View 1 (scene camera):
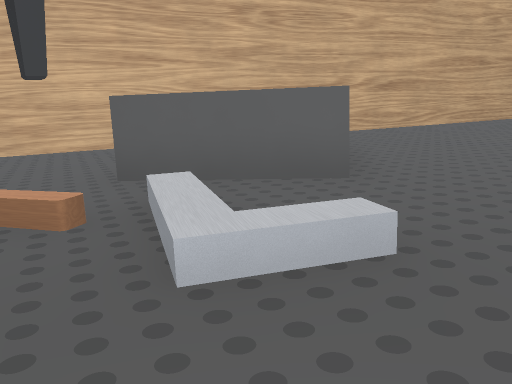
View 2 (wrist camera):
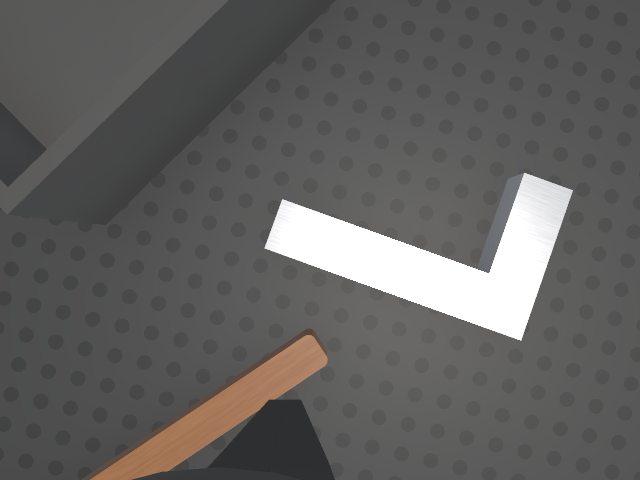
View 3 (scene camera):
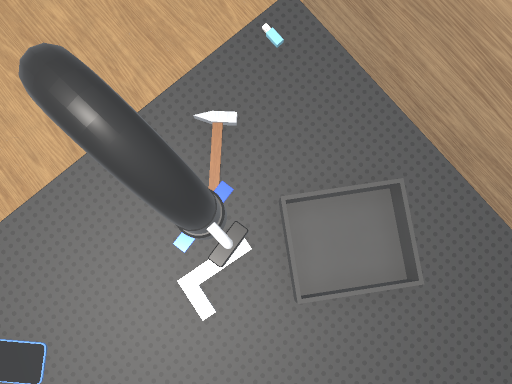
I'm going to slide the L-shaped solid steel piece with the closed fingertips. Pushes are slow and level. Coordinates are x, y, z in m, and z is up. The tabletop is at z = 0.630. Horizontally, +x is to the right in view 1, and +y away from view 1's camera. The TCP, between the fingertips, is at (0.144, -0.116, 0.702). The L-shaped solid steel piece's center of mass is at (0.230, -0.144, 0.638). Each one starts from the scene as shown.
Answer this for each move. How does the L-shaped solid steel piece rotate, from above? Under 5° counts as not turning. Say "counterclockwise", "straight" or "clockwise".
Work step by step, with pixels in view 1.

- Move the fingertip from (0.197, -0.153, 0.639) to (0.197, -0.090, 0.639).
Center of mass: (216, 216)
Path: (136, 221) to (165, 192)
Looking along the push, its line passes 0.034 m left of the center of mass.
Pushing on the left turns it clockwise.
Answer: clockwise

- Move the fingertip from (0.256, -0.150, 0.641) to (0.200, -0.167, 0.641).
Center of mass: (216, 216)
Path: (274, 211) to (135, 227)
Looking along the push, its line passes 0.014 m left of the center of mass.
Pushing on the left turns it clockwise.
Answer: clockwise

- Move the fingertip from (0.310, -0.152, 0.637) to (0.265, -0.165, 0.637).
Center of mass: (216, 216)
Path: (401, 216) to (298, 229)
Looking along the push, its line passes 0.031 m left of the center of mass.
Pushing on the left turns it clockwise.
Answer: clockwise

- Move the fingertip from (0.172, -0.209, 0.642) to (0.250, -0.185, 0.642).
Center of mass: (216, 216)
Path: (6, 266) to (262, 234)
Looking along the push, its line passes 0.045 m right of the center of mass.
Pushing on the right turns it counterclockwise.
Answer: counterclockwise

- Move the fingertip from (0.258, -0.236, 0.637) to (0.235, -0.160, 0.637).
Center of mass: (216, 216)
Path: (298, 314) to (224, 228)
The line of the push goes through the center of mass.
That leaves almost no lever to turn it.
Answer: straight

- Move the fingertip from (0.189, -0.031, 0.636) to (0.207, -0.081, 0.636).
Center of mass: (216, 216)
Path: (171, 180) to (187, 194)
The line of the push goes through the center of mass.
That leaves almost no lever to turn it.
Answer: straight

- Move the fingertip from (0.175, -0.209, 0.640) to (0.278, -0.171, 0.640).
Center of mass: (216, 216)
Path: (17, 272) to (332, 225)
Looking along the push, its line passes 0.042 m right of the center of mass.
Pushing on the right turns it counterclockwise.
Answer: counterclockwise

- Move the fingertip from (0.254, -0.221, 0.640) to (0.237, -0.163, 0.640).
Center of mass: (216, 216)
Path: (279, 275) to (228, 222)
Looking along the push, its line passes 0.001 m right of the center of mass.
That leaves almost no lever to turn it.
Answer: straight
